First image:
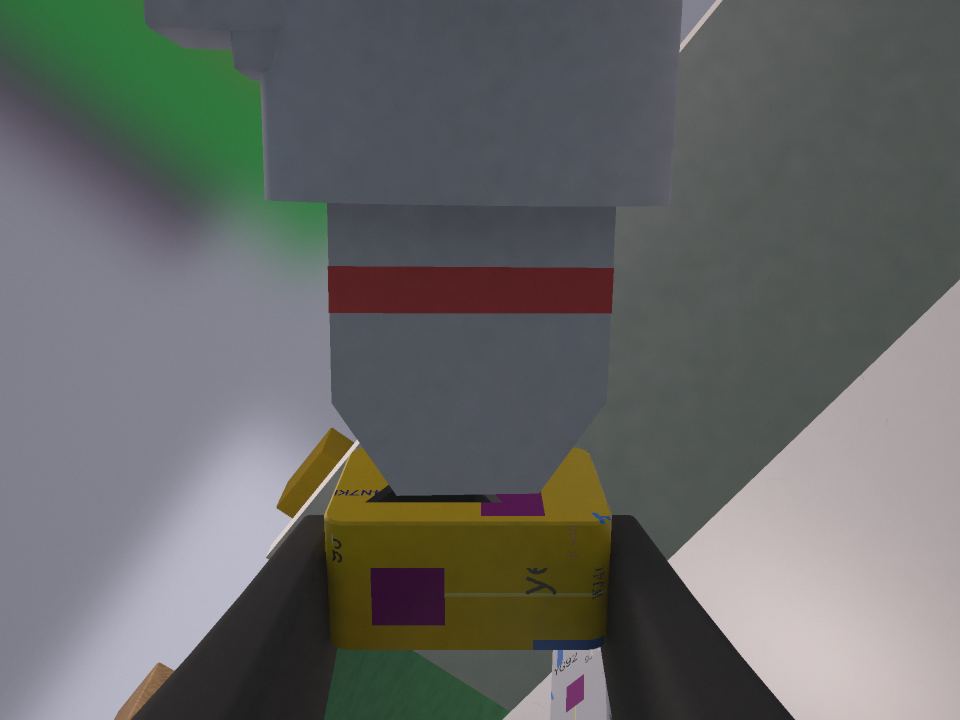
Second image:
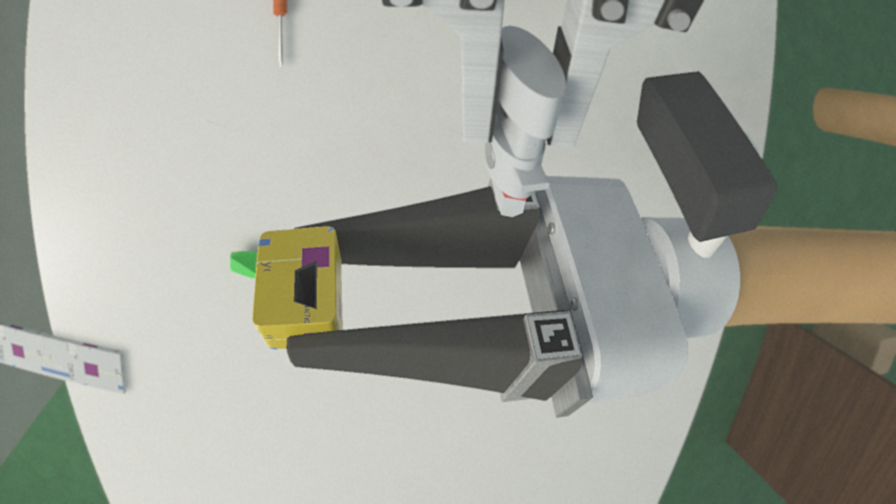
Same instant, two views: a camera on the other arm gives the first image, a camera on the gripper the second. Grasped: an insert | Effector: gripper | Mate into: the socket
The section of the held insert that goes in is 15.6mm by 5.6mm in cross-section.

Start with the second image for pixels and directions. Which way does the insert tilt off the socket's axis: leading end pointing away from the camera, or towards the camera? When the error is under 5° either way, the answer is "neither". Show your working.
Leading end at (503, 206)
50 mm back along its center line: (527, 70)
If it were straight, that would be at (537, 72)
The difference has a component of 1.5 px away from the camera
At about 2.57 px/mm, that's 1.5 / 2.57 = 0.6 mm
Its rear end leans asin(0.6 / 50) = 1° that way, so its leading end points towards the camera
Final answer: neither
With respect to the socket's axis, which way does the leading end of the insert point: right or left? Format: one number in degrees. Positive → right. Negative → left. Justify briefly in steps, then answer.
Leading end at (503, 206)
50 mm back along its center line: (527, 70)
If it were straight, that would be at (537, 72)
The difference has a component of 8.8 px left
At about 4.14 px/mm, that's 8.8 / 4.14 = 2.1 mm
Its rear end leans asin(2.1 / 50) = 2° that way, so its leading end points right
Final answer: +2
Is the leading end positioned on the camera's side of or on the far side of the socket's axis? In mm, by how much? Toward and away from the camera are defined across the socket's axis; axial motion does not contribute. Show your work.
The second image: leading end at (503, 206), socket at (305, 284)
The first image: leading end at (466, 485), socket at (435, 490)
Let g be the gap along the axis, d the offset away from the second image's camera, and s the offset to the right in the second image
s ≈ 64.2 mm
In the second image it looks 2.8 mm out along the axis: 0.53 g + 0.79 d - 0.31 s = 2.8
In the first image it looks 0.3 mm out along the axis: 0.92 g - 0.05 d - 0.4 s = 0.3
Solving: g = 28.8 mm, d = 9.4 mm
Final answer: Far side, 9.4 mm
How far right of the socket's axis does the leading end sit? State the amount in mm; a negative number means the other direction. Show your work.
Leading end at (503, 206), socket at (305, 284)
Gap along the axis ≈ 28.4 mm
Pushed straight in, it lands at (490, 257)
Its miss has a component of 187.5 px right
Scale that way ≈ 2.92 px/mm
Offset = 187.5 / 2.92 = 64.2 mm
Final answer: +64.2
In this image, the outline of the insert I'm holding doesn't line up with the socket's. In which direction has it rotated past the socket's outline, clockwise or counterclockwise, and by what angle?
Counterclockwise, 5°.
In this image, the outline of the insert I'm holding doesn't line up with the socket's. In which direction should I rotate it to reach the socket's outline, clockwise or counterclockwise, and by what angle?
Clockwise, 5°.
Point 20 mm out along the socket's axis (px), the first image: (433, 357)
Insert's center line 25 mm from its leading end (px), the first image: (471, 57)
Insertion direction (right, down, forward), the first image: [0.00, 0.97, 0.25]
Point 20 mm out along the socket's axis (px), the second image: (294, 251)
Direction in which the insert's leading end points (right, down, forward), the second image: [-0.03, 0.56, 0.83]
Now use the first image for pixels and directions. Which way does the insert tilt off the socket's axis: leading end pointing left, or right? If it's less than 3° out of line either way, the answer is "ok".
ok
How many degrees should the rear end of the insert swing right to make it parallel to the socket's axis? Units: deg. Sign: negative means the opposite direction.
-1
